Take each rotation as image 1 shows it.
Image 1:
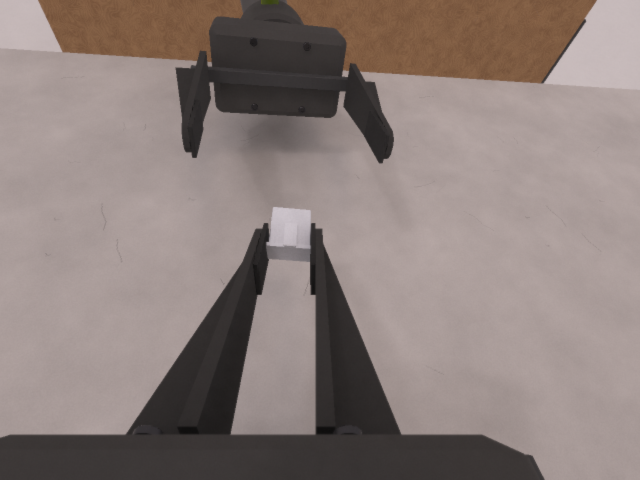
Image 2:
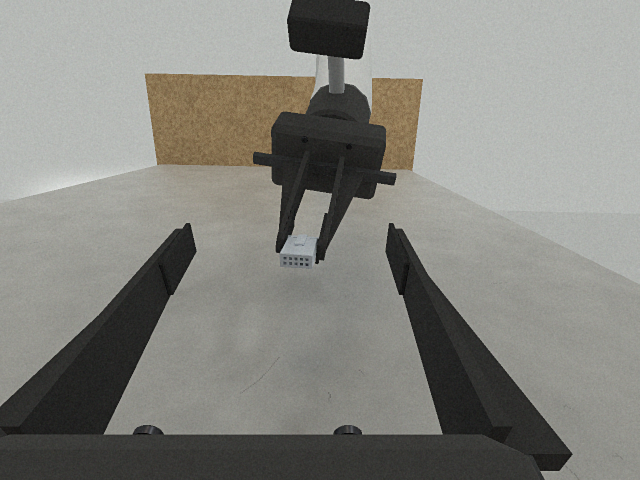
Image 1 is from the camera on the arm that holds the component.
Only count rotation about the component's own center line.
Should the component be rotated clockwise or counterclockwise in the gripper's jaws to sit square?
Counterclockwise

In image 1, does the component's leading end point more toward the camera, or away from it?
Away
